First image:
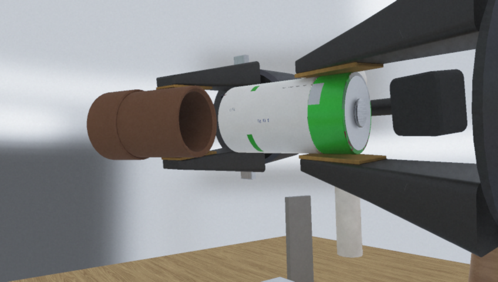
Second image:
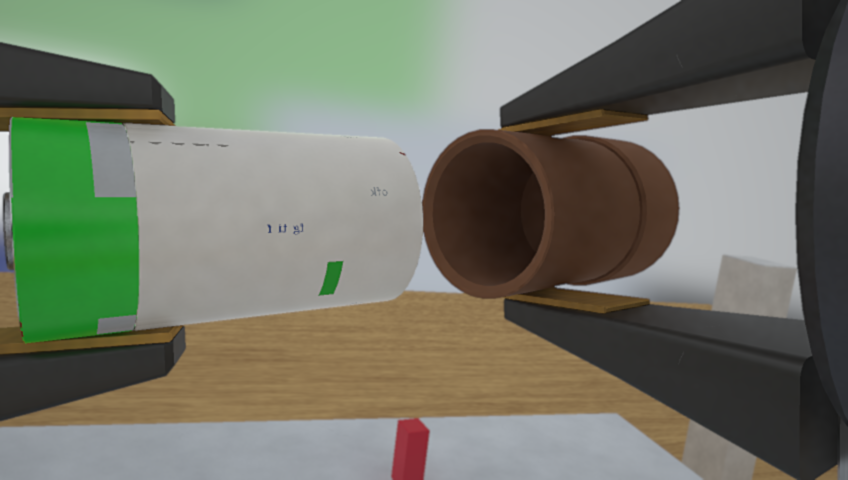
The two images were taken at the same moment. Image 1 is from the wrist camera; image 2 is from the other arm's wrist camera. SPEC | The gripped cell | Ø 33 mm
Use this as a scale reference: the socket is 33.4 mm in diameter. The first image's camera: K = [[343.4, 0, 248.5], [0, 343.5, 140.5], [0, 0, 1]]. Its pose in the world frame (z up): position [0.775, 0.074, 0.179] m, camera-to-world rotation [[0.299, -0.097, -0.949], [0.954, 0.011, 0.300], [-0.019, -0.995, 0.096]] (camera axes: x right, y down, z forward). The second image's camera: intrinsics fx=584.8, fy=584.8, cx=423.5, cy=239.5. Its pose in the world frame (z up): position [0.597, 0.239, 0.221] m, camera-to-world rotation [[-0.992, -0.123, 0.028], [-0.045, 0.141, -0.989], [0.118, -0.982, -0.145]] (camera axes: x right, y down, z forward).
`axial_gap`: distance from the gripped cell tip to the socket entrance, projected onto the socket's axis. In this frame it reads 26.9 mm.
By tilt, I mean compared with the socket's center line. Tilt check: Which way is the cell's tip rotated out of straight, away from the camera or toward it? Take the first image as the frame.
The tip is rotated 12° away from the camera.

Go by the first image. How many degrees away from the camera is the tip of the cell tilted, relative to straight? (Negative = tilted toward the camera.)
12°

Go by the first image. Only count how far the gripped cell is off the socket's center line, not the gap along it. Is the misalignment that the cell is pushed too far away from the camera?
No

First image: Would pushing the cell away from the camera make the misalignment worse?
No
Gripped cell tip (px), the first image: [239, 119]
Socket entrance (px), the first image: [198, 121]
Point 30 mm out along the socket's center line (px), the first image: [248, 118]
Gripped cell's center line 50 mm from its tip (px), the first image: [332, 114]
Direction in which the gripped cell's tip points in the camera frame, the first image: [-0.80, 0.01, 0.60]
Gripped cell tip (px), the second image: [380, 219]
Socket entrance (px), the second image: [479, 214]
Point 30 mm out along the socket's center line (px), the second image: [381, 218]
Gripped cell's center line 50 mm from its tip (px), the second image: [101, 228]
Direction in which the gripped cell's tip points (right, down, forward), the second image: [0.84, -0.05, 0.54]
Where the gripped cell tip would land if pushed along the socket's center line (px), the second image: [467, 216]
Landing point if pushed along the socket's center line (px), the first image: [195, 122]
